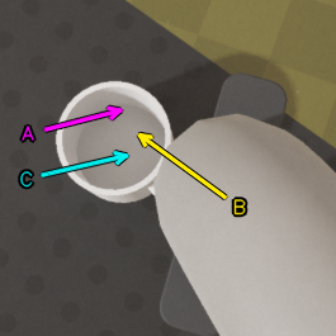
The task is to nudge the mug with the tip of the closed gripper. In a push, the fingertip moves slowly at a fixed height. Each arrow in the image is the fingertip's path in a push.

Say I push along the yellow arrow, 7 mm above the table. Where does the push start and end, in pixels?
From [224, 196] to [140, 135]

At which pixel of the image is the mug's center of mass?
[125, 152]

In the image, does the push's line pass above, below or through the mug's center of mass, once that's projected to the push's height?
Above it

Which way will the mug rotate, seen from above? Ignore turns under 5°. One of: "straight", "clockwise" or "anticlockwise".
anticlockwise
